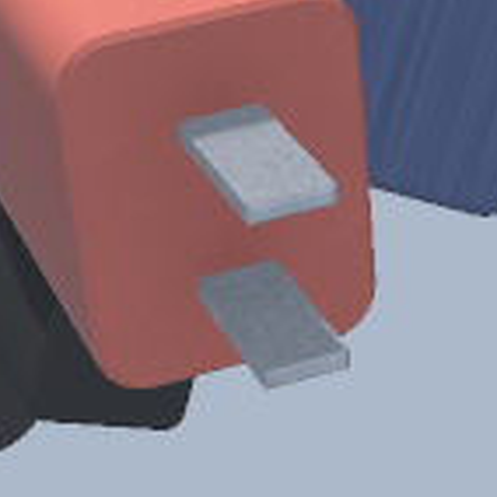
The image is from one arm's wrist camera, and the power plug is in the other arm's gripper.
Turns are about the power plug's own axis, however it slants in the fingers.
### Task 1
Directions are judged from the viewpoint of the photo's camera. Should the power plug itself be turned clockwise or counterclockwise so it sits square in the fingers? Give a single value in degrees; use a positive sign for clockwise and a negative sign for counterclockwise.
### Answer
21
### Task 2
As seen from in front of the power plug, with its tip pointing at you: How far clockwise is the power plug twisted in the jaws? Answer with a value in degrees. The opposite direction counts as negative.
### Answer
-21
